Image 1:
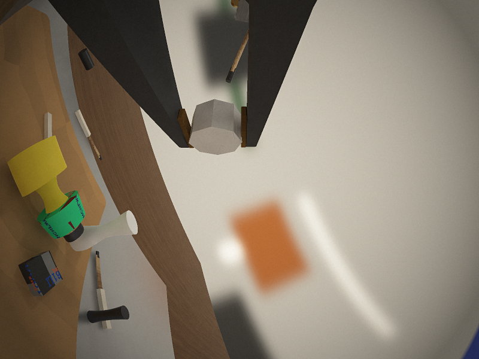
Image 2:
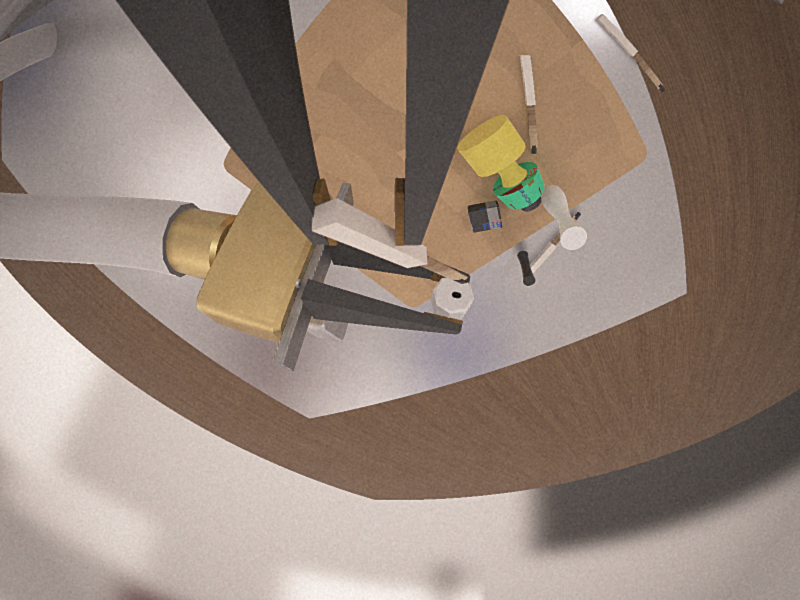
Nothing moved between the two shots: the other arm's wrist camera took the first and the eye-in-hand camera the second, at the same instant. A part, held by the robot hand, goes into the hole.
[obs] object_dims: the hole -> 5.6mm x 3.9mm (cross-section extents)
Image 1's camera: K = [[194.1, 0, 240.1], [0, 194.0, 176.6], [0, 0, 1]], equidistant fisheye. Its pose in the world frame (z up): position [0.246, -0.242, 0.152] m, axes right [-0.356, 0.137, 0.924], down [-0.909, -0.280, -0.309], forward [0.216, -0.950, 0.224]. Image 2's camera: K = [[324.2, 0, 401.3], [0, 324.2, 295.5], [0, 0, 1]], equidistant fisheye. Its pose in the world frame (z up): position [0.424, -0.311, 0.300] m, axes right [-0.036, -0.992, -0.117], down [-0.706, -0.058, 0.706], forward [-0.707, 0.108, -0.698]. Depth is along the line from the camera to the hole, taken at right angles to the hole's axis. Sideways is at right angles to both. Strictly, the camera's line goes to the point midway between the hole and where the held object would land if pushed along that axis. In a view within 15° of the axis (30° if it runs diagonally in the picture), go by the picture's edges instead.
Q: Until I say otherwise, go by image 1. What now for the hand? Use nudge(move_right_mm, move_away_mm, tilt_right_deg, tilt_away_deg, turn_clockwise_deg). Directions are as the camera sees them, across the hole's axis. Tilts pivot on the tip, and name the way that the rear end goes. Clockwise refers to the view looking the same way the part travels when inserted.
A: nudge(-3.6, 0.4, -16, 30, 12)
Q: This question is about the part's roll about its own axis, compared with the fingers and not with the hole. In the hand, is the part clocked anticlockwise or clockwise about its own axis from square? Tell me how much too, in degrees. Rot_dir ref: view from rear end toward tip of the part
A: 4° anticlockwise
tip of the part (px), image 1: (228, 81)
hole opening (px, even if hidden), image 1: (218, 116)
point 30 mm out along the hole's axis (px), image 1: (222, 77)
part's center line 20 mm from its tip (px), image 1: (239, 52)
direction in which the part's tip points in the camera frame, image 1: [-0.33, 0.94, 0.12]
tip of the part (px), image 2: (463, 280)
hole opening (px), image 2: (456, 295)
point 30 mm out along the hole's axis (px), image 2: (466, 270)
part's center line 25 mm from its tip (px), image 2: (443, 270)
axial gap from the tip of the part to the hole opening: 26 mm
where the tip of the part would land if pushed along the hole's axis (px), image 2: (455, 300)
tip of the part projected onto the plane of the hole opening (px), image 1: (226, 116)
